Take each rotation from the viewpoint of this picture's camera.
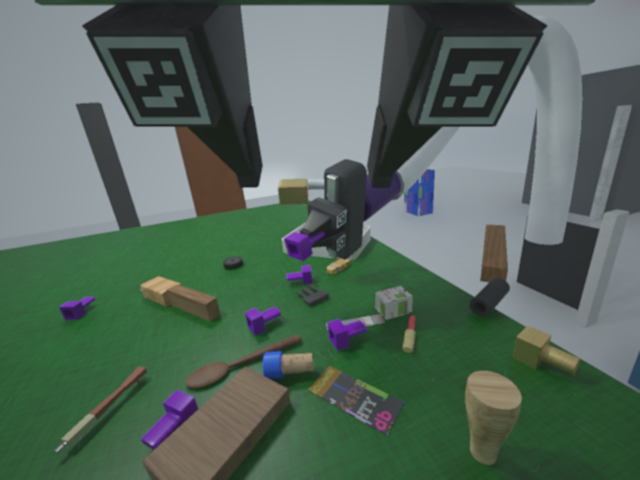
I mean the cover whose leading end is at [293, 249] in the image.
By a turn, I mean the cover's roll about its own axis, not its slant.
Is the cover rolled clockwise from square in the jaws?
no
